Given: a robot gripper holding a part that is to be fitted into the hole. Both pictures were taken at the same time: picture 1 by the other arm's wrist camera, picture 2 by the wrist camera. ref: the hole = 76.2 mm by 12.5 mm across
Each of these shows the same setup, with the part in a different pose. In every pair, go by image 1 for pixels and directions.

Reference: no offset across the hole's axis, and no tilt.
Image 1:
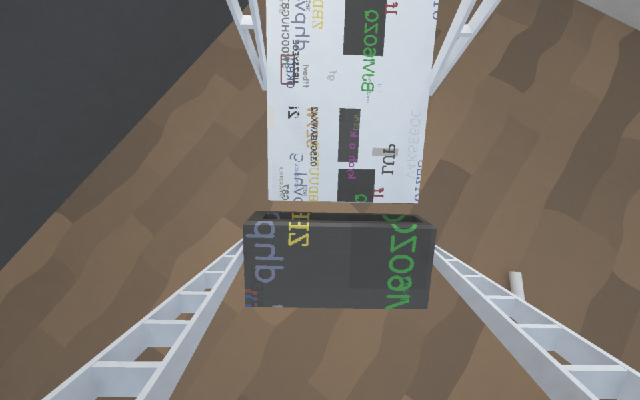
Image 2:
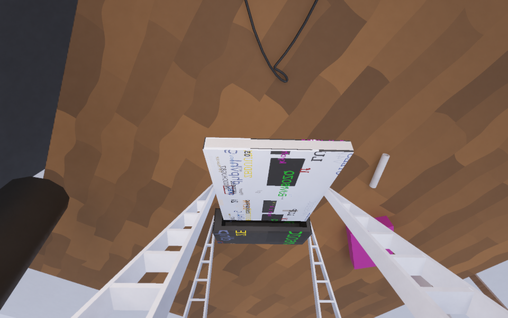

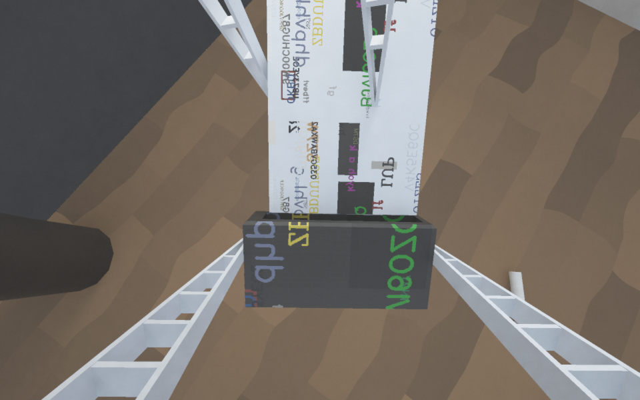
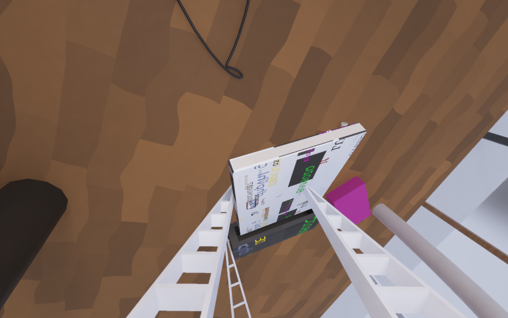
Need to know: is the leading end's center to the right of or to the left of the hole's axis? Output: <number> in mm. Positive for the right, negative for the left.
0.2
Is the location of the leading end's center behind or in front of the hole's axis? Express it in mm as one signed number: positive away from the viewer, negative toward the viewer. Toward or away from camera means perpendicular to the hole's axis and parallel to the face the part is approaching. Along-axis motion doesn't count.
0.9
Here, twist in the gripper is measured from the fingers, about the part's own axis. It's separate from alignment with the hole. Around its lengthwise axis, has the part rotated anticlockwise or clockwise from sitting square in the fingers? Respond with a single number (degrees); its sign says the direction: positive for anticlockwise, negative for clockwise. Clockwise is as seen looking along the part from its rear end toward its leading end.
21
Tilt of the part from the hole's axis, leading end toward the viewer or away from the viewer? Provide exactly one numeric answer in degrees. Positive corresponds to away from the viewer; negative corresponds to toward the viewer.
0

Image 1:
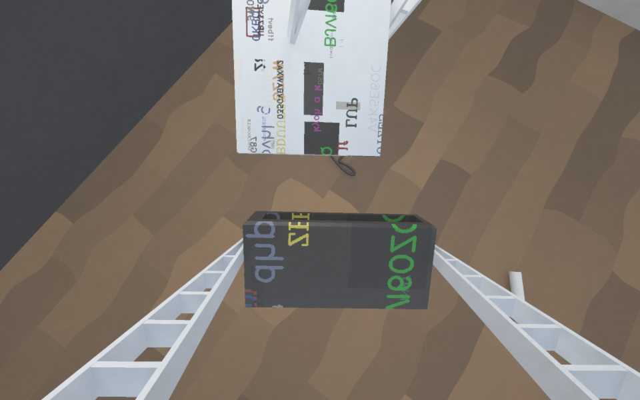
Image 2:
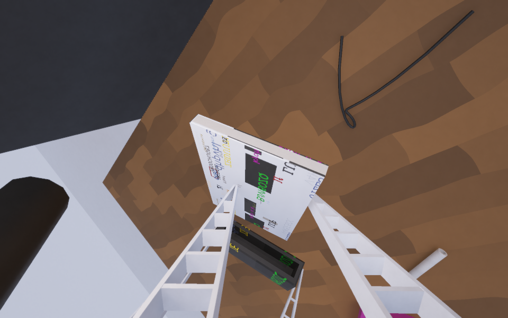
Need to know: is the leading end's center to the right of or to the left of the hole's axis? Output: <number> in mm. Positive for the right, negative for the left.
-17.1
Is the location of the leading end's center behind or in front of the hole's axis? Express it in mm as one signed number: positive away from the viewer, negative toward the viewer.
9.9
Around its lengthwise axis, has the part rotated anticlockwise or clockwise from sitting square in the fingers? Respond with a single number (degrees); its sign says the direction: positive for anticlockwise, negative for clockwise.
-26
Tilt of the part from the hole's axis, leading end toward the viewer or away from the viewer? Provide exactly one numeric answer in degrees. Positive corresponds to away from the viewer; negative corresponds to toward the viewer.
0

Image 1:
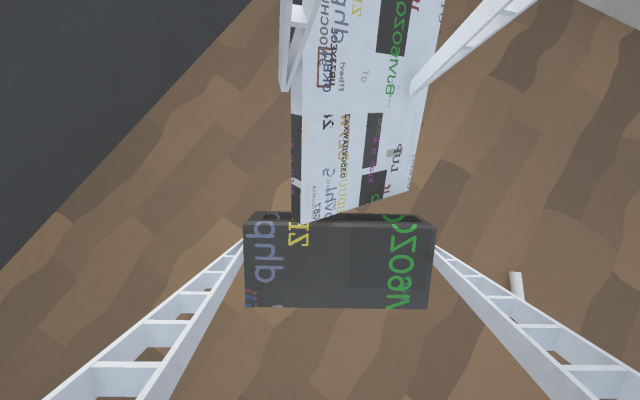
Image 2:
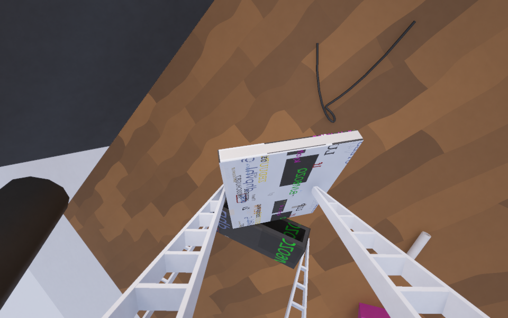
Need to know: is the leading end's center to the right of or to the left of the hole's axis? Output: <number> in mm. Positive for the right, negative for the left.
7.3
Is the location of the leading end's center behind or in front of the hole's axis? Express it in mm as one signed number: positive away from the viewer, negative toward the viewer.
1.6
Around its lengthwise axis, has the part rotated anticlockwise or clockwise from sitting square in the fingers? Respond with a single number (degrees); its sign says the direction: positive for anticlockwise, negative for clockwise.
12
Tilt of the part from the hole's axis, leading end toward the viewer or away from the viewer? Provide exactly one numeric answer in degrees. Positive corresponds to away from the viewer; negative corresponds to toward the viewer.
13
